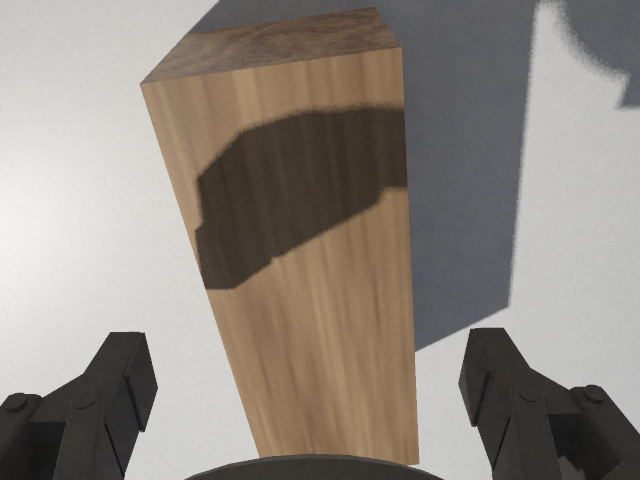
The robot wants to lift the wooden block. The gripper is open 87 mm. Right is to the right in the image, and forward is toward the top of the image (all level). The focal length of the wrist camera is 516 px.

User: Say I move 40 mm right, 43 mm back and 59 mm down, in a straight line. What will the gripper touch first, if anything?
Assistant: The wooden block

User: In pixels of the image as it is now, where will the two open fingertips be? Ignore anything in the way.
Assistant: (300, 327) and (506, 325)
